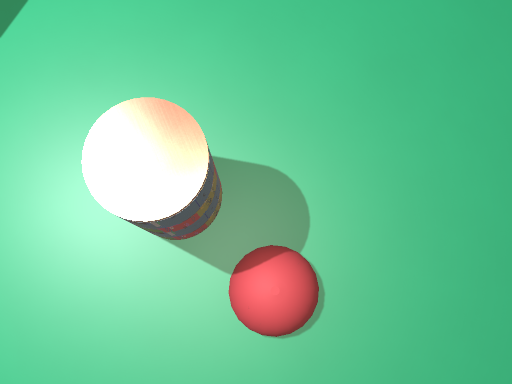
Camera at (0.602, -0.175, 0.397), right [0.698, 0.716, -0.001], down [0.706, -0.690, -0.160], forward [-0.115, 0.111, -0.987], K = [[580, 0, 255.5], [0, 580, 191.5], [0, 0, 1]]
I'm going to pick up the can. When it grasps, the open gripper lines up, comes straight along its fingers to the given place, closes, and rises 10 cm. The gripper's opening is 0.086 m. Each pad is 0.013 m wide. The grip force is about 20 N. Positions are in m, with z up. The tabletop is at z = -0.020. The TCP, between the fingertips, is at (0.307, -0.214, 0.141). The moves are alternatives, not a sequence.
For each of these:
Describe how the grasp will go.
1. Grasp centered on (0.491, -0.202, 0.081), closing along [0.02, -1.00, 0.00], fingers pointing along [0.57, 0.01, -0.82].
A finger hits the can on the way in.
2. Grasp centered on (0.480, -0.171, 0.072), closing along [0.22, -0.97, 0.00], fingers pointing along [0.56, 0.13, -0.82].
It slips out as the fingers close.
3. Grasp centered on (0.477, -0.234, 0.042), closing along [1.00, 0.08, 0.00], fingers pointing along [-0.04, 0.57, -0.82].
The fingers miss it, and close on air.
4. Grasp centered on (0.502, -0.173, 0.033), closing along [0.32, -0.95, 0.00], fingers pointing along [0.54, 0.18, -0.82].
It's held firmly, and lifts cleanly.
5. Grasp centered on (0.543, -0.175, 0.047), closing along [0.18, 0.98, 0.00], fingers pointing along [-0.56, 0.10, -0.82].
A finger catches its edge, and pushes it aside.
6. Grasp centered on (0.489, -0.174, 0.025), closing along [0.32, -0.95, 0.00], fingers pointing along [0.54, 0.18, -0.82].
It slips out as the fingers close.
